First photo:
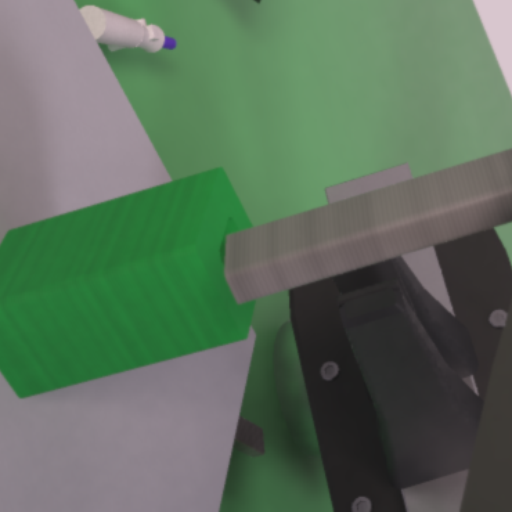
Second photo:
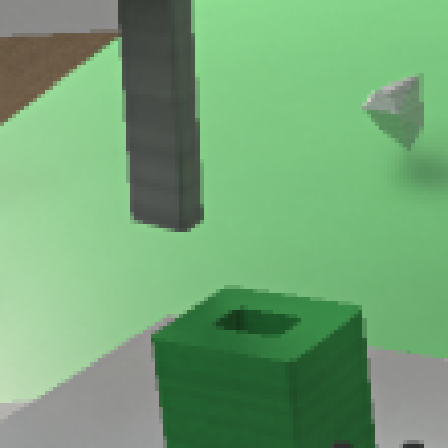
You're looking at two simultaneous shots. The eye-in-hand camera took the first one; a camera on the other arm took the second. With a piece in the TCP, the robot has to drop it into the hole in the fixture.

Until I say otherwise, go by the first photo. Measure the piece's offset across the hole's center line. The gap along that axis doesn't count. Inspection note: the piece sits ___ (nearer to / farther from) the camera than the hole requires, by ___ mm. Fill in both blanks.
Nearer to, 20.0 mm
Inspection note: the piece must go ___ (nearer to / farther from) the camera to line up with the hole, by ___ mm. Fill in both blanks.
Farther from, 20.0 mm
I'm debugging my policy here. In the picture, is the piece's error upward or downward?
Downward
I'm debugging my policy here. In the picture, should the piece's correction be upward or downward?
Upward
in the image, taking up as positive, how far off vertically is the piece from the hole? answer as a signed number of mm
-2.1 mm
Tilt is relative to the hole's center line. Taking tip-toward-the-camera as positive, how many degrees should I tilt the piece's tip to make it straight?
-7.9 degrees
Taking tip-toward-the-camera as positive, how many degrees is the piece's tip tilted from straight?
7.9 degrees
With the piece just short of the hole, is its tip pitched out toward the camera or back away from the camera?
Out toward the camera
